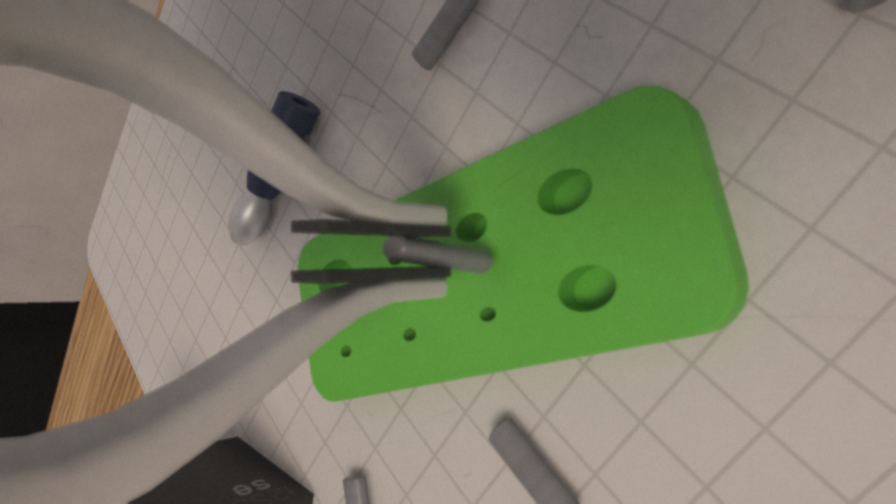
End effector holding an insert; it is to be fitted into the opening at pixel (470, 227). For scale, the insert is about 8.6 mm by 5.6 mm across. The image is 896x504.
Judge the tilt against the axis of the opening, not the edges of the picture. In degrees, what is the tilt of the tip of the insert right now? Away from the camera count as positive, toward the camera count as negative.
-11°
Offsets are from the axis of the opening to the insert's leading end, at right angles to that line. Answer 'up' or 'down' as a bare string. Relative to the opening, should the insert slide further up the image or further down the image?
up
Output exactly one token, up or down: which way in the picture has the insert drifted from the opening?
down
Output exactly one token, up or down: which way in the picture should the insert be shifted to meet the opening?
up
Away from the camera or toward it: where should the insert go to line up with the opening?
Away from it
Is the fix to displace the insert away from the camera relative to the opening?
Yes
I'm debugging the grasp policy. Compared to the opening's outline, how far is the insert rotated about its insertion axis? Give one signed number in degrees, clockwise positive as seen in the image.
15°
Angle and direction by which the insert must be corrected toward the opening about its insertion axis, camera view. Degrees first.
15° counterclockwise
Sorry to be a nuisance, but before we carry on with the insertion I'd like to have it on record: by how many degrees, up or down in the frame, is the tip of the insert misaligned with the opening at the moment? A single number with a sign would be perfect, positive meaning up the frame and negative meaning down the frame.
-5°
